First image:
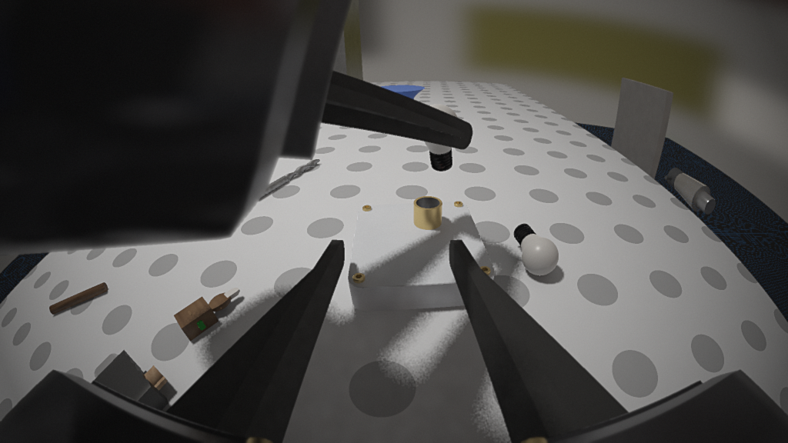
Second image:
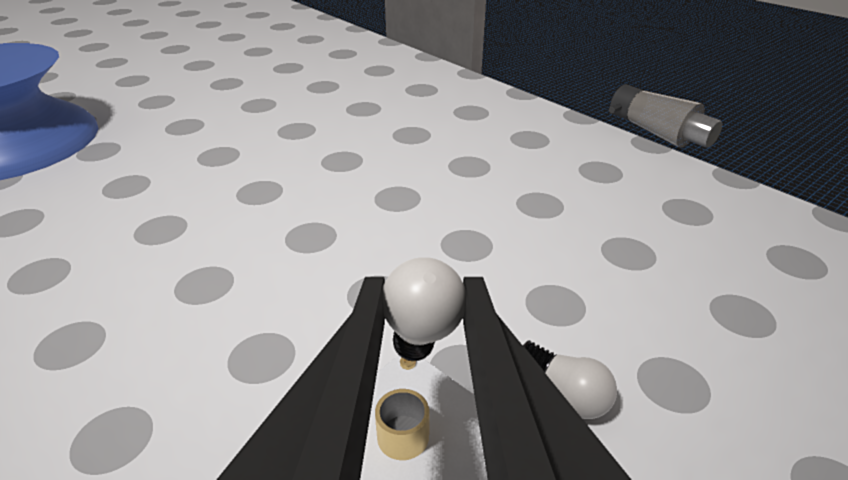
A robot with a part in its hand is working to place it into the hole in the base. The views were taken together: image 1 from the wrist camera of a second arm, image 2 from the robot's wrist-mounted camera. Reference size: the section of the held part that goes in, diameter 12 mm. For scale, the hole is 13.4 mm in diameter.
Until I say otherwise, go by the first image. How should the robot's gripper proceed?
Tilt the part's top 6 degrees to the right and 18 degrees away from the viewer, pivoting on its bottom. Move the part 7.3 mm to the left and 3.5 mm toward the viewer. Then push it straight in.
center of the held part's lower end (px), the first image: (441, 164)
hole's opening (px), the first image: (427, 202)
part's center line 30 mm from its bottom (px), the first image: (436, 117)
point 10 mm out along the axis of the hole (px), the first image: (428, 186)
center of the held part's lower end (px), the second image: (413, 342)
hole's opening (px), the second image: (402, 410)
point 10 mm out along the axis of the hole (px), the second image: (401, 389)
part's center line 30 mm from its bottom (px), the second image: (426, 290)
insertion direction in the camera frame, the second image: [0.00, 0.80, 0.60]
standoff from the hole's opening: 21.4 mm
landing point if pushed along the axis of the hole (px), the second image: (413, 390)
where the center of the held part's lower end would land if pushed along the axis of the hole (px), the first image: (440, 199)
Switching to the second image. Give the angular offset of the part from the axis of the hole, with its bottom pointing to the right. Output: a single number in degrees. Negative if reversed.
-6
